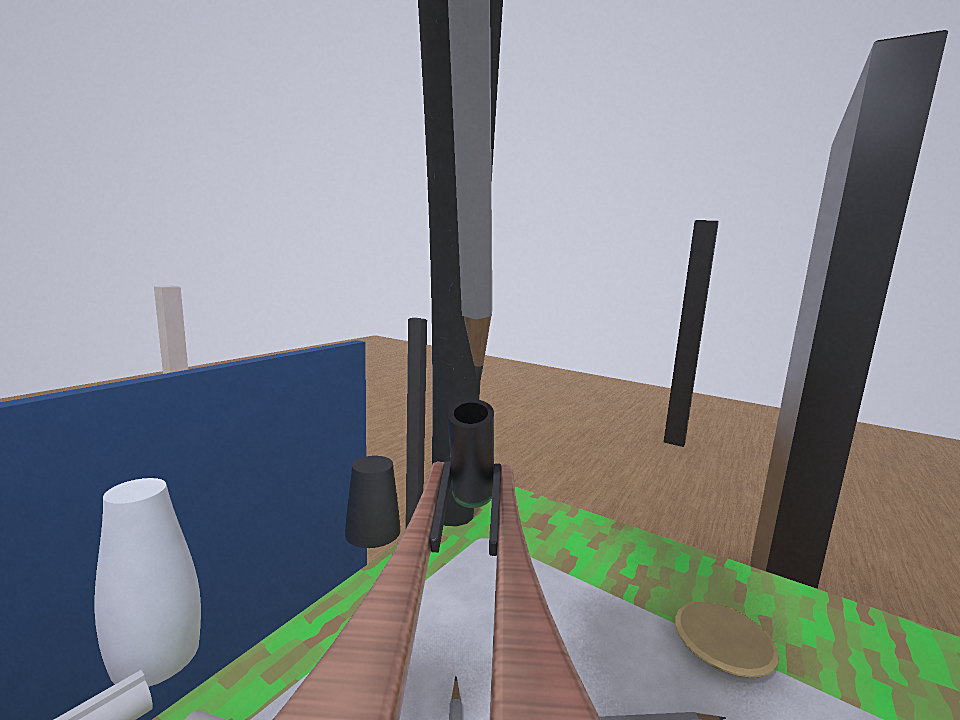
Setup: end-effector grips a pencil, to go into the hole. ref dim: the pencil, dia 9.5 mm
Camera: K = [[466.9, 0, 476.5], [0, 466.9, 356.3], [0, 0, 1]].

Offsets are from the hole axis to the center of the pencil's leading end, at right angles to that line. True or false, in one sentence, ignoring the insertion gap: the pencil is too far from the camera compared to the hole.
True, it is too far from the camera.
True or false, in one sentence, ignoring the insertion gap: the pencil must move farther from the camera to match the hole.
False, it must not move farther from the camera.
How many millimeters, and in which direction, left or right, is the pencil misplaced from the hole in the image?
2.8 mm, right
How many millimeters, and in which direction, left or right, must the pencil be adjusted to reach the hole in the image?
2.8 mm, left
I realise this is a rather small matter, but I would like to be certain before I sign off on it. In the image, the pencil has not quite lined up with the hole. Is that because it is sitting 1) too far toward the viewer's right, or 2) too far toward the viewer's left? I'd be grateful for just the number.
1
